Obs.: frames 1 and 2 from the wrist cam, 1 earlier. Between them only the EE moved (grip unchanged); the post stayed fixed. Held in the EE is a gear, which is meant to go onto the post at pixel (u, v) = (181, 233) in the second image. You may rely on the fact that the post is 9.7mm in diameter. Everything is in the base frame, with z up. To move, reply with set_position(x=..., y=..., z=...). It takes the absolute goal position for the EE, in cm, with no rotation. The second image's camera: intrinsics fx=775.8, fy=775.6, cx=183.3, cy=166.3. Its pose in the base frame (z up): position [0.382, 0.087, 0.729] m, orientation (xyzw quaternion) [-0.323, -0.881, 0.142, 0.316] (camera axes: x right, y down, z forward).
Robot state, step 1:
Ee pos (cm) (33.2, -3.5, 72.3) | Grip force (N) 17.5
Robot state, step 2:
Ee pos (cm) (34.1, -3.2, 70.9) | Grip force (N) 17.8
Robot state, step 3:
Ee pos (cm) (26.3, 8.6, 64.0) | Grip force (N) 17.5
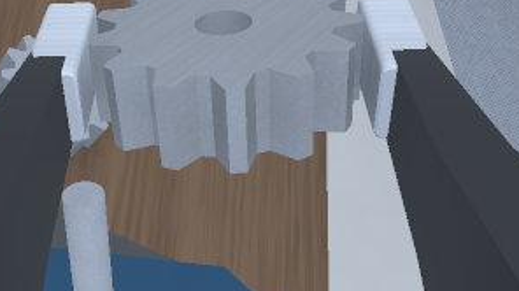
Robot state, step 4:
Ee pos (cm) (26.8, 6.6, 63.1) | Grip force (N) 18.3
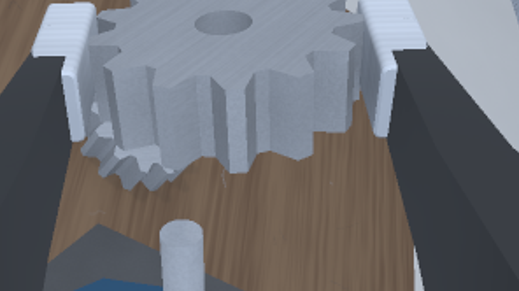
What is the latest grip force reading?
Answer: 18.3 N
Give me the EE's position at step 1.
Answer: (33.2, -3.5, 72.3)
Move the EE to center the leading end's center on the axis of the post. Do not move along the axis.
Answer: set_position(x=27.2, y=5.8, z=62.5)
